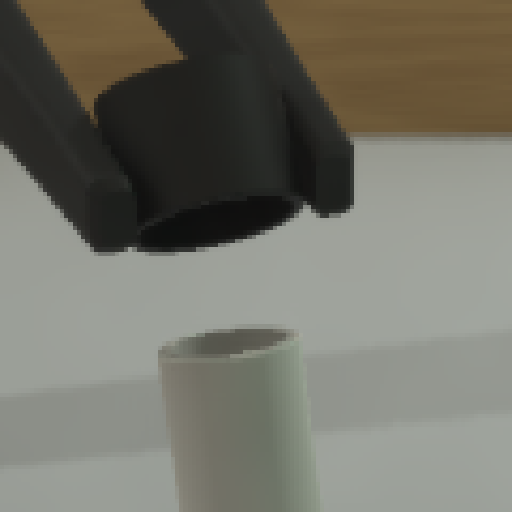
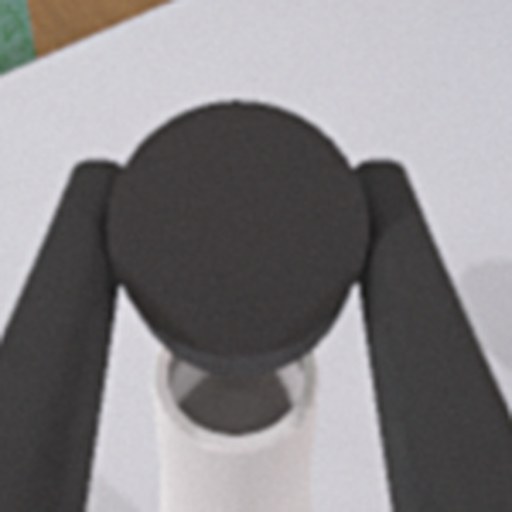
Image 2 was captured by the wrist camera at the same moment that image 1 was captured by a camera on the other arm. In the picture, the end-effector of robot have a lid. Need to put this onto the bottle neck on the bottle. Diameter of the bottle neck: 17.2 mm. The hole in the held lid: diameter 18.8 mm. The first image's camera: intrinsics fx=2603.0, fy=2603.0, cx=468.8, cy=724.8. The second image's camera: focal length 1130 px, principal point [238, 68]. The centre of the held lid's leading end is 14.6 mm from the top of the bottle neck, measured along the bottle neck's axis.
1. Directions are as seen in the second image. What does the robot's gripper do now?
Swing the lid's back end 25 deg away from the viewer, pivoting on its lower end. Move the lid 3 mm toward the viewer. Then slide it straight on.

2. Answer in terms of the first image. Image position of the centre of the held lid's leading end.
[216, 224]

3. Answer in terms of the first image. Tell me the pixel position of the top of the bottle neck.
[228, 342]

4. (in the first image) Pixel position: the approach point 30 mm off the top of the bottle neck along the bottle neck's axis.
[193, 85]

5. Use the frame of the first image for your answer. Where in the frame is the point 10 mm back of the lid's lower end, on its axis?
[196, 141]

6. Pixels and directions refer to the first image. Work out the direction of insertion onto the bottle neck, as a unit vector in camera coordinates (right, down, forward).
[0.10, 0.93, 0.36]

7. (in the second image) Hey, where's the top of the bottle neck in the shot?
[235, 372]

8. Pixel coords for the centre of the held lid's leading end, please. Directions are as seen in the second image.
[239, 261]

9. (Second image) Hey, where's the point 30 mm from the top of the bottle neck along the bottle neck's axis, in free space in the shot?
[234, 184]

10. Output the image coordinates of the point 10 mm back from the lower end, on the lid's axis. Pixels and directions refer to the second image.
[238, 239]

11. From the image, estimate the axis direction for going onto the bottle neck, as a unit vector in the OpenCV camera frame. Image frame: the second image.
[0.00, 0.71, 0.70]

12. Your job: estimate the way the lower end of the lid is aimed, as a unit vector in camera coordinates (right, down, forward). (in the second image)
[0.01, 0.36, 0.93]

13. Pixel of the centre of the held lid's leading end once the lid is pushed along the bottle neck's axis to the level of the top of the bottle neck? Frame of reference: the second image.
[239, 344]

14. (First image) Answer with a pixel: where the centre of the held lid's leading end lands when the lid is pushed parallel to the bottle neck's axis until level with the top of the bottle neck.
[232, 347]
